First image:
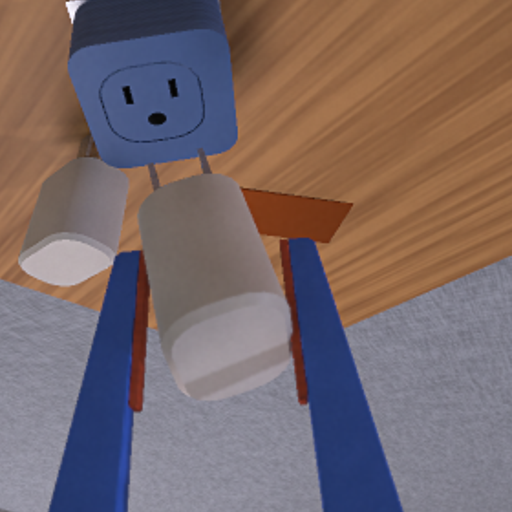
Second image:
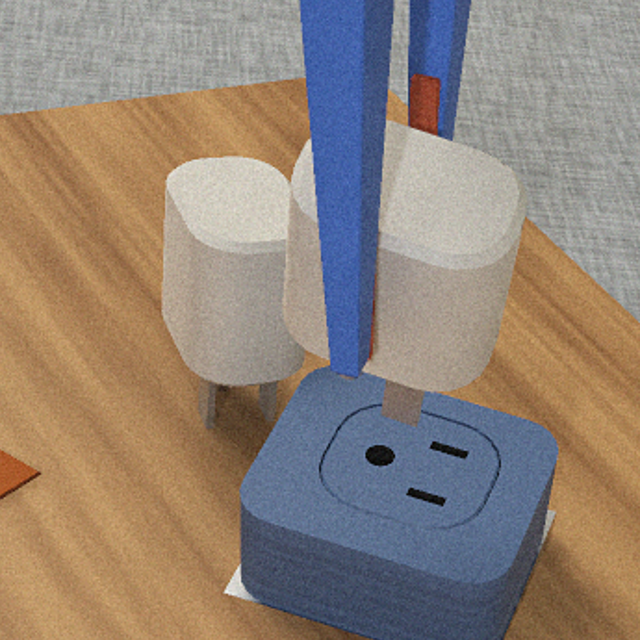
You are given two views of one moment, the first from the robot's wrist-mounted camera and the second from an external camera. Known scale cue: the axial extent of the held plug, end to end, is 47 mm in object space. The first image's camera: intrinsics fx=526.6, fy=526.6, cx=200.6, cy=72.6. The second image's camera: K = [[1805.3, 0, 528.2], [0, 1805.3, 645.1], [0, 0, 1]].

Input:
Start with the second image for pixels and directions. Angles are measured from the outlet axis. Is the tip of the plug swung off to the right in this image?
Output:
No.
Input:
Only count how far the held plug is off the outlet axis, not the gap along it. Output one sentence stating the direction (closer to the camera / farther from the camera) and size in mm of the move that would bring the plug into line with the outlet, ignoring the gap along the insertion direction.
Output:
Move it 4 mm farther from the camera.
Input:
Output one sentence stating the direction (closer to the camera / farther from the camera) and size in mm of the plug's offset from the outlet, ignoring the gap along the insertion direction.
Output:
The plug is 4 mm closer to the camera.
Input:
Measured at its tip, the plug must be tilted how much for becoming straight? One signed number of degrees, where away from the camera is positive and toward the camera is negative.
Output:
-9.6°
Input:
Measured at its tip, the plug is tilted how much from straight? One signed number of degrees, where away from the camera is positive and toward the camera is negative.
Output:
+9.6°
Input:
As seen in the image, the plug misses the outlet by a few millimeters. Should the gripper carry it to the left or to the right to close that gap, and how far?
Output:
To the right, 6 mm
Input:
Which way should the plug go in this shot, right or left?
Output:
It should go right.
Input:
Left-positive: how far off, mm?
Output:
6 mm
